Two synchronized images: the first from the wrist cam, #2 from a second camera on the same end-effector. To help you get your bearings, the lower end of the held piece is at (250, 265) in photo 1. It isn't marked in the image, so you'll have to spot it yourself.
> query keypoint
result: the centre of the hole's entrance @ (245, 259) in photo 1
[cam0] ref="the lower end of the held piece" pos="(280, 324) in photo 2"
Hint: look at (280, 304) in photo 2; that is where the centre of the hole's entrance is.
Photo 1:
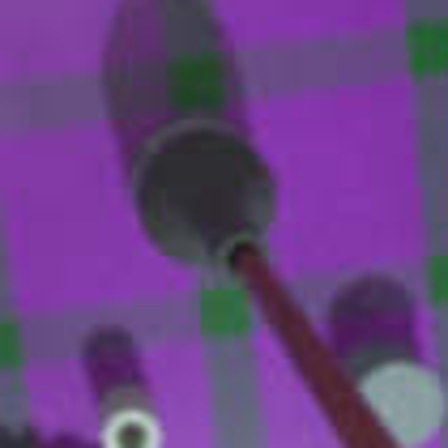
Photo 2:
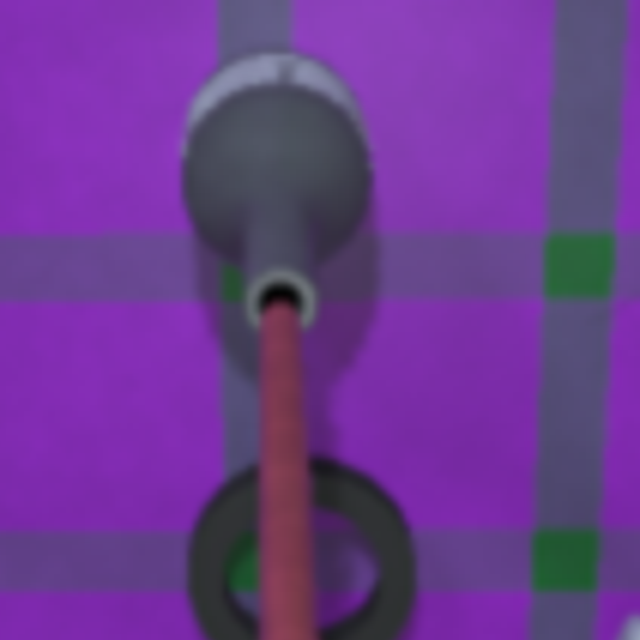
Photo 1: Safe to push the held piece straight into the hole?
Yes. It's lined up and straight, so guide it straight in.
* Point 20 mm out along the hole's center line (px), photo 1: (264, 289)
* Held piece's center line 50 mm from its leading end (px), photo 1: (310, 355)
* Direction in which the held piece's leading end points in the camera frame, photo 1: [-0.04, -0.23, 0.97]
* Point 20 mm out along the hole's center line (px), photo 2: (282, 363)
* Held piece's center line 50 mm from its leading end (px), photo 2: (285, 498)
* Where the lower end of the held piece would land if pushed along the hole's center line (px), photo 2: (280, 307)
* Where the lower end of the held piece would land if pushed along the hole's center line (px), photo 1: (245, 256)
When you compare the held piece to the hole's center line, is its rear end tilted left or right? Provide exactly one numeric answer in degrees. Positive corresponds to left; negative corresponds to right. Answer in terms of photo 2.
0
